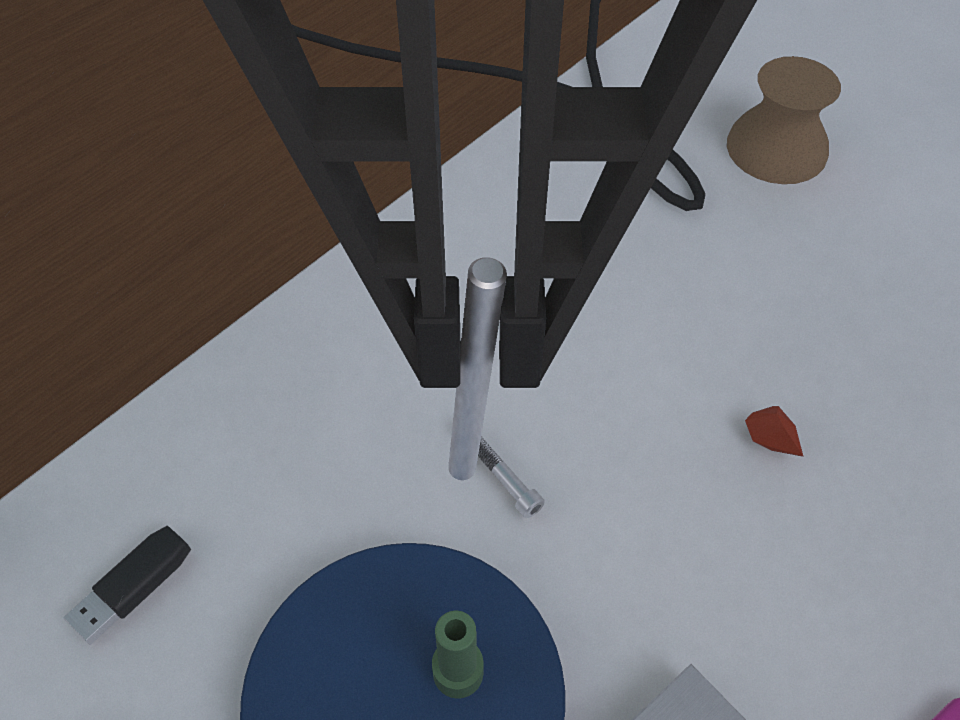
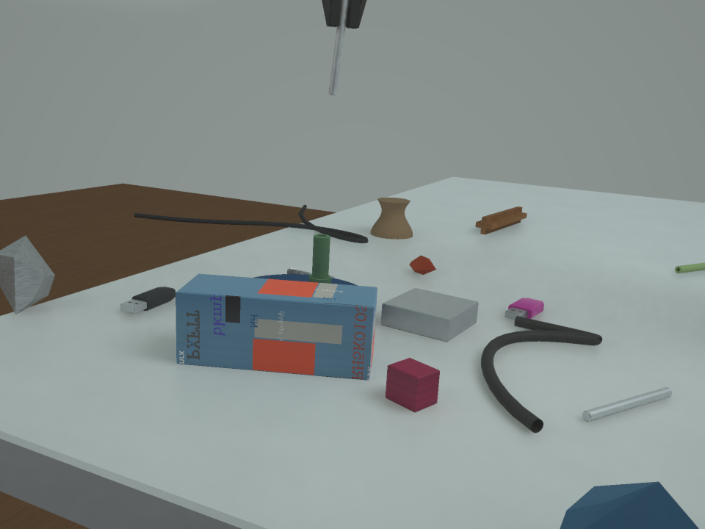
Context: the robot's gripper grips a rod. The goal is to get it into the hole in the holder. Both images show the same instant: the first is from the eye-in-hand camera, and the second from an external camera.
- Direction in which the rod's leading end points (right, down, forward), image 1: [-0.07, 0.51, 0.85]
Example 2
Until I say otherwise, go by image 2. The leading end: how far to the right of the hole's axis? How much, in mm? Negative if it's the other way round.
3.0
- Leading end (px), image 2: [332, 95]
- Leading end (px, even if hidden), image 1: [461, 468]
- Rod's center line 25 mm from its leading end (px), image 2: [337, 53]
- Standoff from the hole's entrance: 89.6 mm
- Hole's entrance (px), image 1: [455, 629]
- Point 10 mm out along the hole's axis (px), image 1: [454, 616]
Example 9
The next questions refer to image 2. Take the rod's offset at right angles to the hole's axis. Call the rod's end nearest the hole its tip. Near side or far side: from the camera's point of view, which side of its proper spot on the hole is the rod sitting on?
Far side
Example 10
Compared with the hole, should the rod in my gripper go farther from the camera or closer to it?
It should go closer to the camera.
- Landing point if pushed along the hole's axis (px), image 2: [326, 235]
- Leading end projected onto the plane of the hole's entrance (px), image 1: [467, 630]
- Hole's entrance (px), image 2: [321, 235]
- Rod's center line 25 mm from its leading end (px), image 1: [470, 406]
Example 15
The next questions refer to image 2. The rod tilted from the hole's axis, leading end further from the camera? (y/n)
Yes
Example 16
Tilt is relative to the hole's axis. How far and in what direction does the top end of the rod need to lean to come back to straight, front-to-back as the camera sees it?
3° away from the camera
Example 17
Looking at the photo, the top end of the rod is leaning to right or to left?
right
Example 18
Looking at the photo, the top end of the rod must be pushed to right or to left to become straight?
left
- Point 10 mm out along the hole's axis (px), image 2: [322, 220]
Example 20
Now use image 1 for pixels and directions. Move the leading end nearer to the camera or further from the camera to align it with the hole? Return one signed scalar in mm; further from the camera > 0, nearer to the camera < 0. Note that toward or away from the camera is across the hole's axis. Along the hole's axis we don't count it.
0.3
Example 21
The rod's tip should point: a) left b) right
b
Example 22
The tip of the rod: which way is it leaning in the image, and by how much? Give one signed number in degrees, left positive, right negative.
4°
